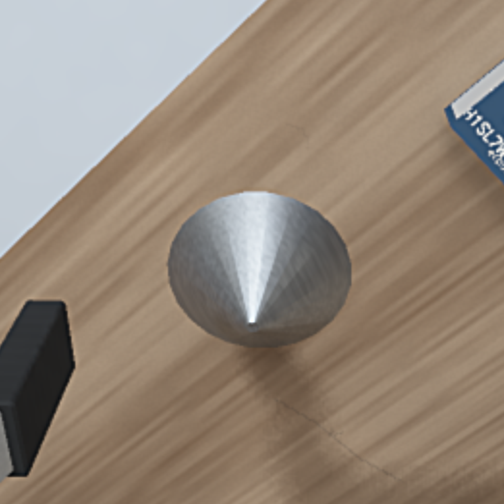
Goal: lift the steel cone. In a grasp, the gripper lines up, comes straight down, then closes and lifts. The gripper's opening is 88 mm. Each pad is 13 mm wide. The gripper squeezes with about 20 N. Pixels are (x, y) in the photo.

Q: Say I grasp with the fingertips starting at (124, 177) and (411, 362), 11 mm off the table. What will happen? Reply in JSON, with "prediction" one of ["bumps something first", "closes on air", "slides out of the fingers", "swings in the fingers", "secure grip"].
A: {"prediction": "slides out of the fingers"}
